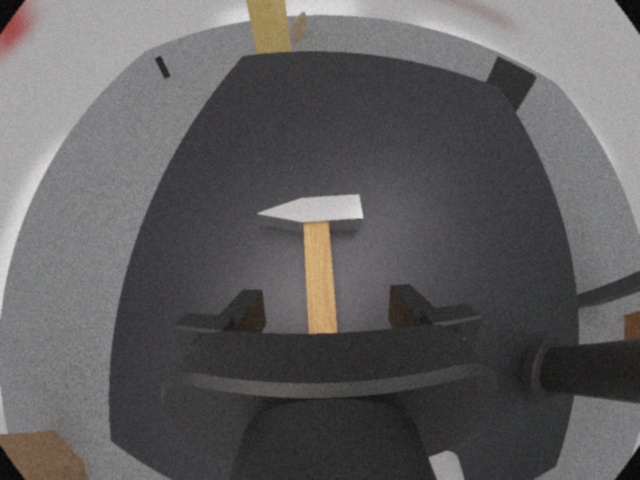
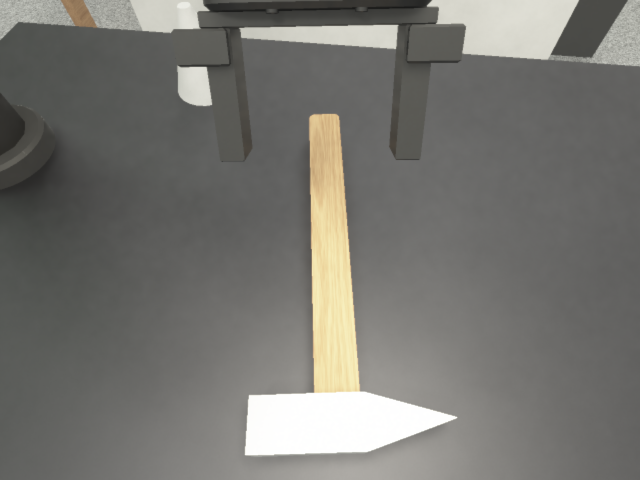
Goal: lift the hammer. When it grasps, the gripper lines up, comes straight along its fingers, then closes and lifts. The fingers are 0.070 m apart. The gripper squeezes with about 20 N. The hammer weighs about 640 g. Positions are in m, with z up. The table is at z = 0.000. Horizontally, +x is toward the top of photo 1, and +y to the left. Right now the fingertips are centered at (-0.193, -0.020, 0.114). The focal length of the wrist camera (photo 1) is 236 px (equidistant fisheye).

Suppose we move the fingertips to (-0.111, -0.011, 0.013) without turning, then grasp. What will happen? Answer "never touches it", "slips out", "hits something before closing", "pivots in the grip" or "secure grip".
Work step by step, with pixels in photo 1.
Open fingertips: (285, 240) and (350, 237)
Their height above the table: 0.013 m
Way in: clear.
The fingers overlap it by 0.016 m from their tips.
Width at the pads: 0.026 m
Once gripped, the pads press on it head-on.
Weight: about 640 g
Center of mass: (319, 227)
The pads can hold that.
Answer: secure grip
